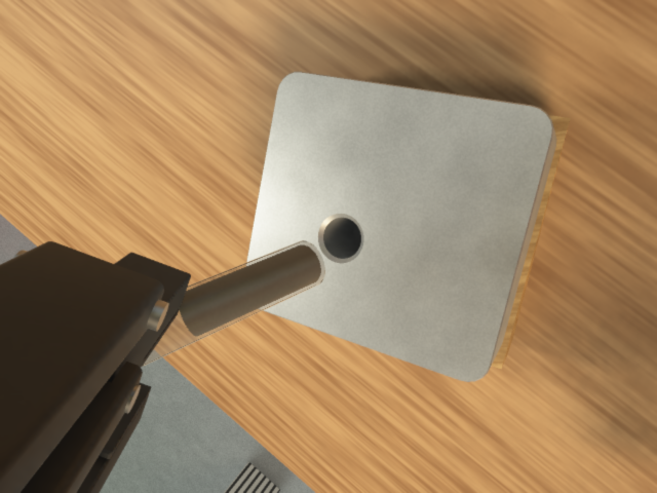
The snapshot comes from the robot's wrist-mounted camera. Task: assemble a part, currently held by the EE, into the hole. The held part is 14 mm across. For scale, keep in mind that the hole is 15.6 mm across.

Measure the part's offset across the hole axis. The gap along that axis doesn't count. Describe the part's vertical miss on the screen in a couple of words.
Too far down
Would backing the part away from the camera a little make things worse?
No
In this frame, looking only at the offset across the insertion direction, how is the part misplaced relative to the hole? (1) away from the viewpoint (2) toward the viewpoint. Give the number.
2
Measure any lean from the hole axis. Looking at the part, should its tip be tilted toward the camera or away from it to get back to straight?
away
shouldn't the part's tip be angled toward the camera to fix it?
no
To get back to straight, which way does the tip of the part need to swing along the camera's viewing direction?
Away from the camera
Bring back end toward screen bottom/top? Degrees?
Toward screen top, 9.7°
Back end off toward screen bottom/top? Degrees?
Toward screen bottom, 9.7°
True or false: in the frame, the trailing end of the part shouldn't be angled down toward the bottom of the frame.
True
